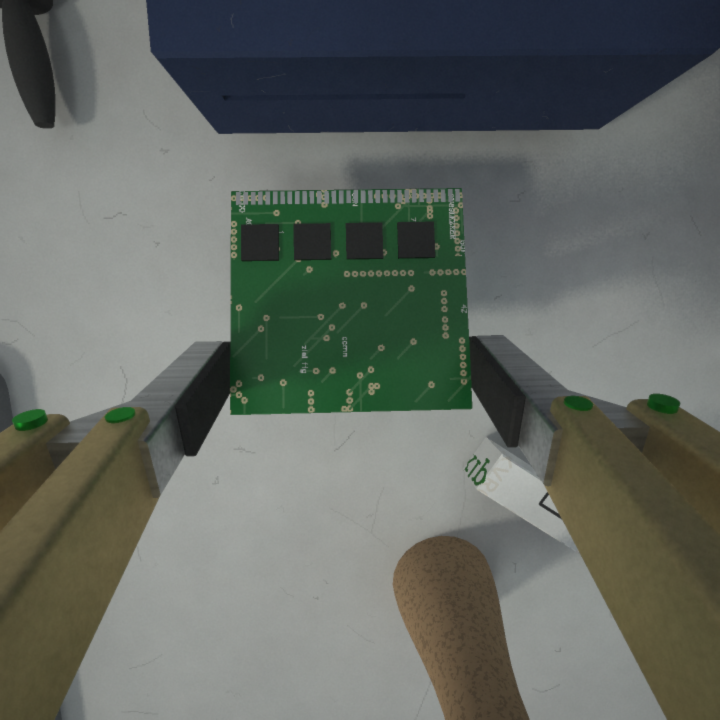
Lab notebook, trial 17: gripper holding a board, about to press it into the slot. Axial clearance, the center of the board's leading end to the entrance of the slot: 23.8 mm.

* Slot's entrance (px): [345, 97]
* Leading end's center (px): [347, 190]
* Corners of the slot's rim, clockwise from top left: [221, 95], [467, 93], [464, 98], [224, 100]
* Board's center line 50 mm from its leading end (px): [351, 371]
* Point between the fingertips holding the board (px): [350, 358]
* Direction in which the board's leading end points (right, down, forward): [-0.02, -1.00, 0.09]
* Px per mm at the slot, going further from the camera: 1.8
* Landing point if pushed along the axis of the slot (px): [344, 97]
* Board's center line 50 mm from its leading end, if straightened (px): [351, 368]

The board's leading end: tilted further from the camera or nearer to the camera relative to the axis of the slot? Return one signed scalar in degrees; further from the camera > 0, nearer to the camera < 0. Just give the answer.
14.2

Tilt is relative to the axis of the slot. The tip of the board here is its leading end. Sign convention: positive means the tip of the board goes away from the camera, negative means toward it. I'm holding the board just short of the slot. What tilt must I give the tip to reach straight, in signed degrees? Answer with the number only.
-14.2

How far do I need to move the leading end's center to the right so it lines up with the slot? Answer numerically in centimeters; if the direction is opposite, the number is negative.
0.01
